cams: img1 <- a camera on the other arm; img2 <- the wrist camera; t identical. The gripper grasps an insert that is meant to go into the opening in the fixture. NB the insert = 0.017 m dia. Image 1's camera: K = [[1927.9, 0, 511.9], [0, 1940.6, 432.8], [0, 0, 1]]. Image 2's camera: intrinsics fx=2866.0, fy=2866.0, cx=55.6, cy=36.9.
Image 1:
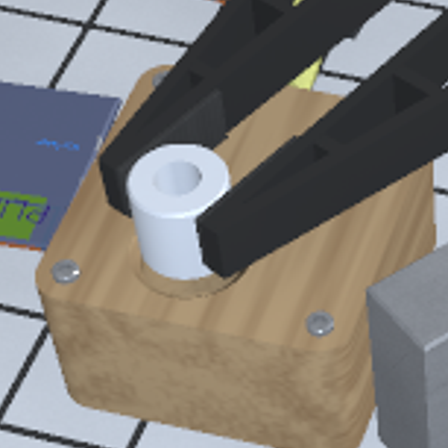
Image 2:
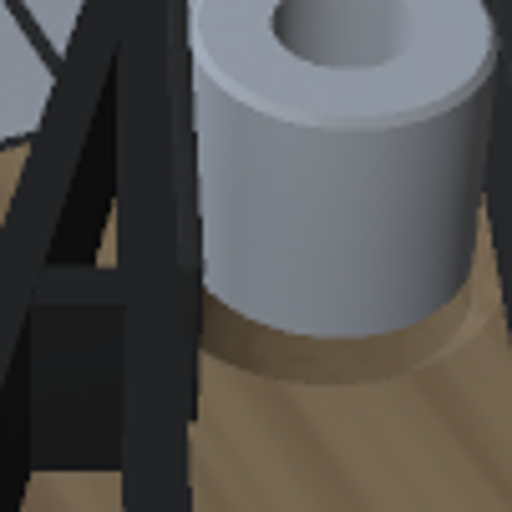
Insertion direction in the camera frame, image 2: [0.00, 0.79, 0.61]
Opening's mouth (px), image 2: [318, 254]
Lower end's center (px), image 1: [189, 241]
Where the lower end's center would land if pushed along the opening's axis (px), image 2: [327, 257]
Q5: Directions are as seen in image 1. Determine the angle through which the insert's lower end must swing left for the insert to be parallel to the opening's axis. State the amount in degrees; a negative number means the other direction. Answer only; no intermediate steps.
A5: 0
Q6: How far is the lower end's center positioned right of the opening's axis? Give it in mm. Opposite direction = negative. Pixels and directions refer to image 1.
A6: -0.1
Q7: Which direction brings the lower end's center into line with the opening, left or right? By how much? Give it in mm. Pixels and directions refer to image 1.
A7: Right, 0.1 mm
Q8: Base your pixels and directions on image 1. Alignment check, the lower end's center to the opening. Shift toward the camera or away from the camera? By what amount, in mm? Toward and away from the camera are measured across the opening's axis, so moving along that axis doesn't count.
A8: Toward, 0.5 mm
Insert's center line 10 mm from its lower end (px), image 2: [338, 102]
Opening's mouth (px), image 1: [191, 250]
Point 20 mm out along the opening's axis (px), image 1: [175, 167]
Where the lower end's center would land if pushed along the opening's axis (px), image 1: [190, 248]
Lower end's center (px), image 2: [328, 236]
